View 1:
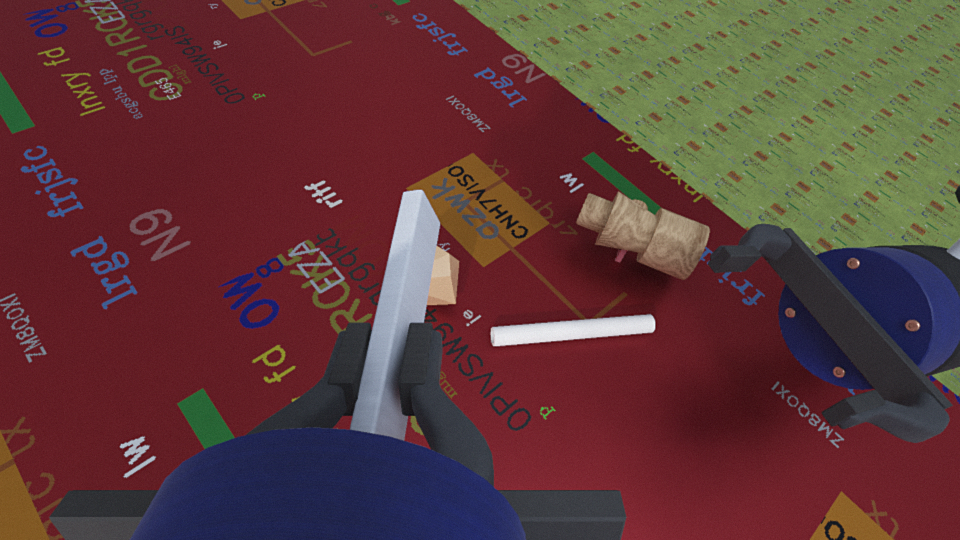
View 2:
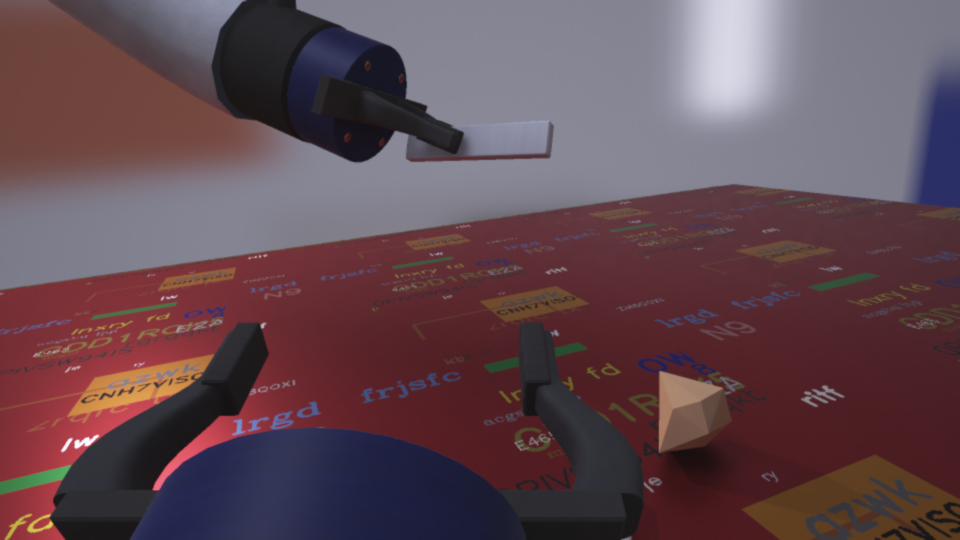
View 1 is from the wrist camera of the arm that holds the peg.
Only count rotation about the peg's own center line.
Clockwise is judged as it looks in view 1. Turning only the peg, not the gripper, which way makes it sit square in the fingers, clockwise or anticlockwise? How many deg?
clockwise, 16°
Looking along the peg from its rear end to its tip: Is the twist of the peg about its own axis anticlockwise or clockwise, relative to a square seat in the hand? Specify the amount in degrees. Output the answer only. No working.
anticlockwise, 16°
